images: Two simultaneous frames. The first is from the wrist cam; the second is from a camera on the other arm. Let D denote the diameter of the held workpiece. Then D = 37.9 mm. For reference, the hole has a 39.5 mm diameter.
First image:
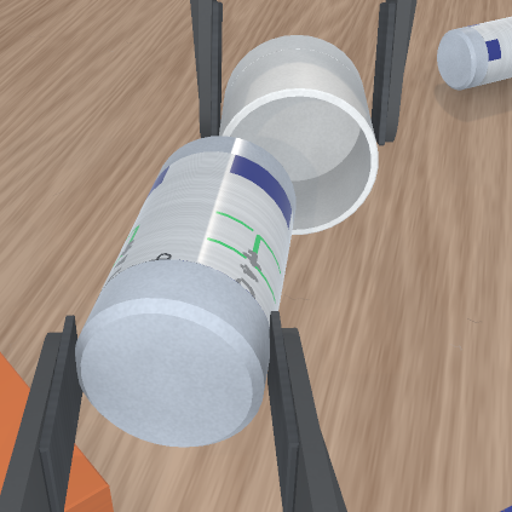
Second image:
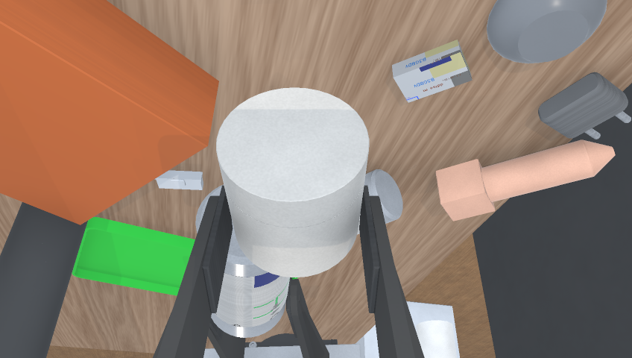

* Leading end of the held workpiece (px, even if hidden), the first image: (225, 198)
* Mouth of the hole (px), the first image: (296, 166)
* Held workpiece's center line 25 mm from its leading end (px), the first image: (209, 247)
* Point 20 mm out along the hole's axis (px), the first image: (297, 202)
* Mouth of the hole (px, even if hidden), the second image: (296, 221)
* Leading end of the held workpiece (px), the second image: (247, 216)
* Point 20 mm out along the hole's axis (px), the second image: (297, 250)
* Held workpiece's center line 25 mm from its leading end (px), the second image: (247, 250)
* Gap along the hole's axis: 6.6 mm
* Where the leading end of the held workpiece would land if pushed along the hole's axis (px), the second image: (245, 206)
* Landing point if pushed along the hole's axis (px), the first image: (227, 186)
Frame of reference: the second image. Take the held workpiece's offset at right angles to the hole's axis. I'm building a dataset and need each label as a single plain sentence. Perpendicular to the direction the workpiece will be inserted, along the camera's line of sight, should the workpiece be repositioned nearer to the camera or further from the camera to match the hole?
It should be repositioned nearer to the camera.
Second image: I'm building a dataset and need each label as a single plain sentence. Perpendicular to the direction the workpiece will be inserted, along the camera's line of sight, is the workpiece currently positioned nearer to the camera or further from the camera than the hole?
It is positioned further from the camera.
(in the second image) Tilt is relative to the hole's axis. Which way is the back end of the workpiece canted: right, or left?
It's canted left.
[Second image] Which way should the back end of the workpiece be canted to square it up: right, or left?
It should be canted right.
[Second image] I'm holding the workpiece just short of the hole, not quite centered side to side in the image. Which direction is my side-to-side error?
Leftward.
